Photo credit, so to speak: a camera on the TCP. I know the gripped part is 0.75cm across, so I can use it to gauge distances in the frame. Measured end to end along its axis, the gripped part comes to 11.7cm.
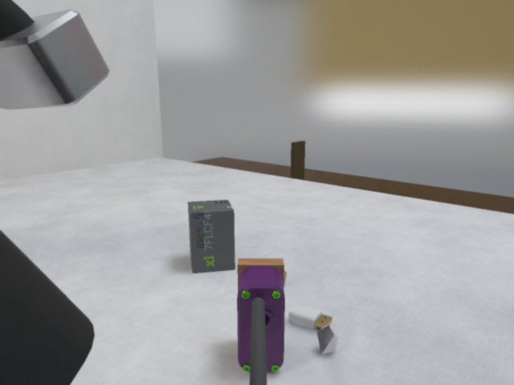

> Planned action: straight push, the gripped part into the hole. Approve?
No. Shift the gripped part 3 mm right and 12 mm away from the camera. Then slide it straight in.
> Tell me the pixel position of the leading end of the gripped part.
(258, 303)
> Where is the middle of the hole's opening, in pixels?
(263, 319)
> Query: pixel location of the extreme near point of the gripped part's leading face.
(258, 297)
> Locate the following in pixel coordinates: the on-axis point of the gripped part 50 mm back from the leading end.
(258, 356)
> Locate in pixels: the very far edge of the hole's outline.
(263, 325)
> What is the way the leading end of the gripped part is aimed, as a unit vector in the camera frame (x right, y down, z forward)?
[0.00, -0.26, 0.96]
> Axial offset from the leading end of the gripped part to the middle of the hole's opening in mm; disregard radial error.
2 mm
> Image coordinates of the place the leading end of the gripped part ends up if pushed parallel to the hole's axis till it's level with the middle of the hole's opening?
(258, 301)
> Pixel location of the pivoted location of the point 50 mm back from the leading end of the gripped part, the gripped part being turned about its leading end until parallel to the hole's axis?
(258, 356)
